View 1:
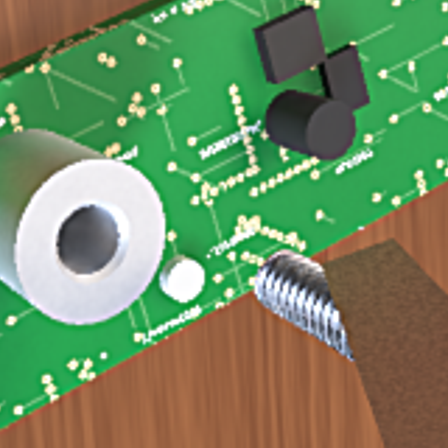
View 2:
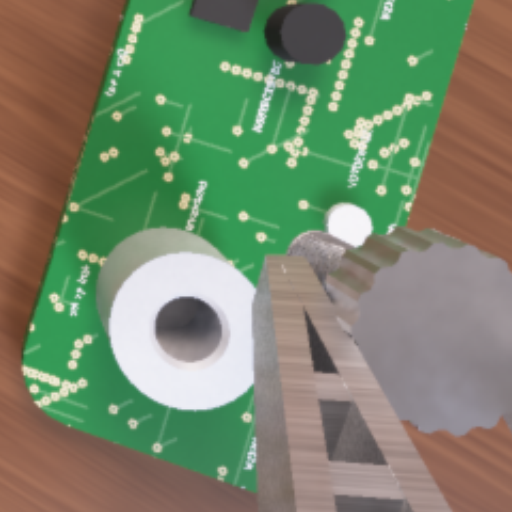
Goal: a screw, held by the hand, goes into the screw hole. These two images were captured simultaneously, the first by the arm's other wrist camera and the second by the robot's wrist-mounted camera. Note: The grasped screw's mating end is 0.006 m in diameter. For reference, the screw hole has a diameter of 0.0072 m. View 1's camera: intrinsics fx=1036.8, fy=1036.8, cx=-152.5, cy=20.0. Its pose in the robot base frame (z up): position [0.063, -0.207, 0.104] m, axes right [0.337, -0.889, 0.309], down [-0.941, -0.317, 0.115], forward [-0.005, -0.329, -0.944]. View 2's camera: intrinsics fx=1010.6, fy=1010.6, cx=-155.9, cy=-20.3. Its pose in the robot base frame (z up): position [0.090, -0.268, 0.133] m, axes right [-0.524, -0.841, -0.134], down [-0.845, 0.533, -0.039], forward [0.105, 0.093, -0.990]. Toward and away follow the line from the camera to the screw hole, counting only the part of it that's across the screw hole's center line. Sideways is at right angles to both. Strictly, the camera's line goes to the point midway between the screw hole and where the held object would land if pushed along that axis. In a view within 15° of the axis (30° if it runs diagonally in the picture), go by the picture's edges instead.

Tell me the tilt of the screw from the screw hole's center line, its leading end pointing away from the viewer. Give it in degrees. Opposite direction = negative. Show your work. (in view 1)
Leading end at [278, 277]
10 mm back along its center line: [363, 327]
If it were straight, that would be at [360, 318]
The difference has a component of 7.1 px away from the viewer
At about 8.85 px/mm, that's 7.1 / 8.85 = 0.8 mm
Its rear end leans asin(0.8 / 10) = 5° that way, so its leading end points toward the viewer
Answer: -5

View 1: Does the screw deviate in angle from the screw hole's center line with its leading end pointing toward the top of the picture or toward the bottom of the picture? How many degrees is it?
Up, 3°

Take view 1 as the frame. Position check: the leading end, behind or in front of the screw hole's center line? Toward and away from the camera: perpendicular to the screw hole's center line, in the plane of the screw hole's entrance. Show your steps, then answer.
View 1: leading end at [278, 277], screw hole at [92, 242]
View 2: leading end at [315, 259], screw hole at [189, 331]
Let g be the gap along the axis, d the offset away from view 1's camera, and s the offset downward in view 1
s ≈ -5.6 mm
In view 1 it looks 16.2 mm out along the axis: 0.59 g + 0.81 d + 0.04 s = 16.2
In view 2 it looks 14.1 mm across the axis (right is positive): 0.98 d - 0.19 s = 14.1
Solving: g = 9.6 mm, d = 13.3 mm
Answer: Behind
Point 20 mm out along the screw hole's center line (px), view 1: [223, 320]
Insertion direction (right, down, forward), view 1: [-0.31, -0.12, 0.94]
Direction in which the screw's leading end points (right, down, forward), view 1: [-0.35, -0.20, 0.92]
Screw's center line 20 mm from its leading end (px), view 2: [423, 323]
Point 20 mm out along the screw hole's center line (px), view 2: [235, 399]
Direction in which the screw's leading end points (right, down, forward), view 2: [0.04, 0.02, 1.00]
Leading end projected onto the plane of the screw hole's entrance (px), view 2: [286, 238]
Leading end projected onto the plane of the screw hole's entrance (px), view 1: [213, 245]

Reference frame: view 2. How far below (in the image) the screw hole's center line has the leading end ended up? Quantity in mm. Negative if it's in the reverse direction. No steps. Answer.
-10.3

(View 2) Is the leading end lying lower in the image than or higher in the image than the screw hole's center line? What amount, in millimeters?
Higher, 10.3 mm

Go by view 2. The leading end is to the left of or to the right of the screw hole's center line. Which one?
Right

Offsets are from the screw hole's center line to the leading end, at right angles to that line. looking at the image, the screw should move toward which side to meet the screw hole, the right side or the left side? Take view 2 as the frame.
the left side
